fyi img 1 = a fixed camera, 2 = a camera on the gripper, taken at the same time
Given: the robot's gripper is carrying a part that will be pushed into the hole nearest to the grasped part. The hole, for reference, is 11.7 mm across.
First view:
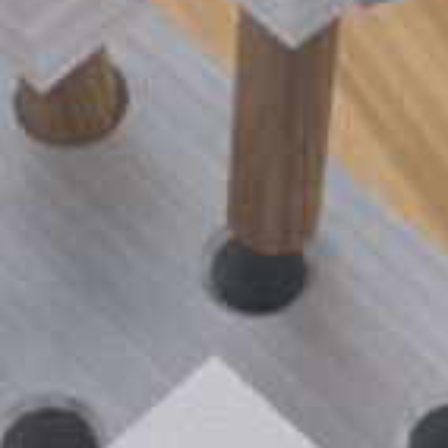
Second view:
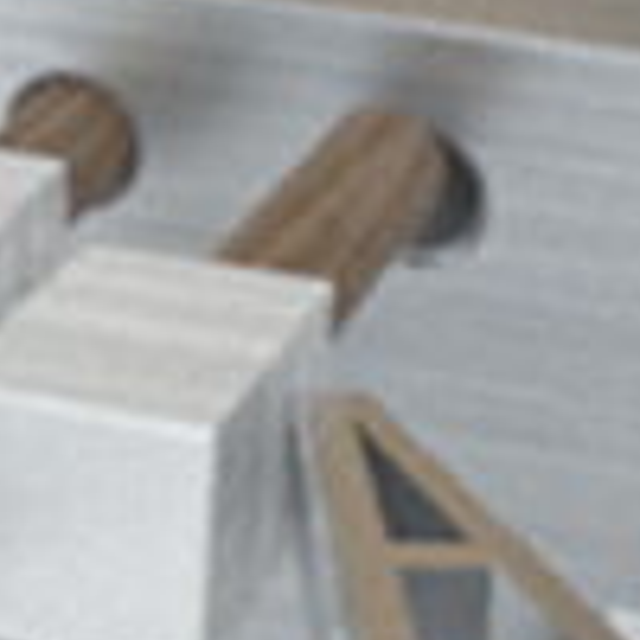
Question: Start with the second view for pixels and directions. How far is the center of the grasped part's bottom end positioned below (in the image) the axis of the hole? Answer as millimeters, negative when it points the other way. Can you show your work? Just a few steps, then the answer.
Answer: Tip at [382, 167], hole at [414, 198]
Gap along the axis ≈ 4.2 mm
Pushed straight in, it lands at [396, 147]
Its miss has a component of 47.0 px up in the image
Scale that way ≈ 10.1 px/mm
Offset = 47.0 / 10.1 = 4.7 mm
Answer: -4.7

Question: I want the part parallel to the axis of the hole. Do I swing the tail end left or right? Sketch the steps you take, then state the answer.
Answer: Tip at [382, 167]
50 mm back along its center line: [199, 384]
If it were straight, that would be at [172, 459]
The difference has a component of 23.9 px right
At about 13.94 px/mm, that's 23.9 / 13.94 = 1.7 mm
Its tail end leans asin(1.7 / 50) = 2° that way, so its tip points left
Answer: left

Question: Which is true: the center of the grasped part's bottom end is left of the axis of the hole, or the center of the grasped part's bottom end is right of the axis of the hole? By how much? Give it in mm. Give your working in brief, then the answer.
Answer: Tip at [382, 167], hole at [414, 198]
Gap along the axis ≈ 4.2 mm
Pushed straight in, it lands at [396, 147]
Its miss has a component of 21.2 px left
Scale that way ≈ 10.91 px/mm
Offset = 21.2 / 10.91 = 1.9 mm
Answer: 1.9 mm left

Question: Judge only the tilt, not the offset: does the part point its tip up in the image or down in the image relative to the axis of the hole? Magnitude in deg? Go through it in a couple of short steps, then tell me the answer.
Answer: Tip at [382, 167]
50 mm back along its center line: [199, 384]
If it were straight, that would be at [172, 459]
The difference has a component of 76.9 px up in the image
At about 12.3 px/mm, that's 76.9 / 12.3 = 6.3 mm
Its tail end leans asin(6.3 / 50) = 7° that way, so its tip points down in the image
Answer: 7° down
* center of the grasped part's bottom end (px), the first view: [273, 213]
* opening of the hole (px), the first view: [258, 265]
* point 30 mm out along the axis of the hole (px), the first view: [237, 134]
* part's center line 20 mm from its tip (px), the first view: [281, 116]
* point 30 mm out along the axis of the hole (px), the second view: [308, 357]
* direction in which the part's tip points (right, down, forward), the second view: [0.35, -0.25, 0.90]
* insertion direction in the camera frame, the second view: [0.39, -0.36, 0.85]
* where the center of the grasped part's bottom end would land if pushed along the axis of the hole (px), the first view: [275, 231]

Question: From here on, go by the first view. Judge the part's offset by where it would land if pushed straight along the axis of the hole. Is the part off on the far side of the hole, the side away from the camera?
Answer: Yes

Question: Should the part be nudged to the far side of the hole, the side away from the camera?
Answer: No
